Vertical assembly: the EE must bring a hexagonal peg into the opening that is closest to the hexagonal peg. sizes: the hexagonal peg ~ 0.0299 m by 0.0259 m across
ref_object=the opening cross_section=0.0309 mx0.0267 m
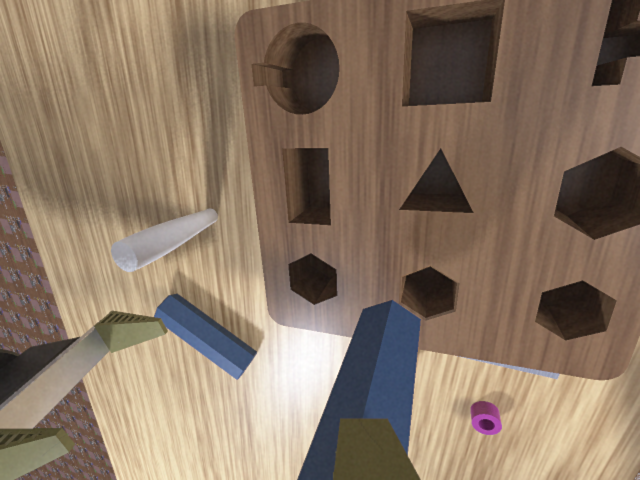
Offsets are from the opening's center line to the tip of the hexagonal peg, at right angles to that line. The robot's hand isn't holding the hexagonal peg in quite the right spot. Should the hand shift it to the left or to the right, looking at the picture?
It should shift it to the right.
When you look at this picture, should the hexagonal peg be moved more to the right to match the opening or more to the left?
right
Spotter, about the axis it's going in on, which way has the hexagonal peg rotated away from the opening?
Clockwise
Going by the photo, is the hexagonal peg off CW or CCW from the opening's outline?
It's off 2° CW.
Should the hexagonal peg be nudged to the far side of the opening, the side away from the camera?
No
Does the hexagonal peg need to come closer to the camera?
Yes.
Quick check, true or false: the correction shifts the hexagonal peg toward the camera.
True
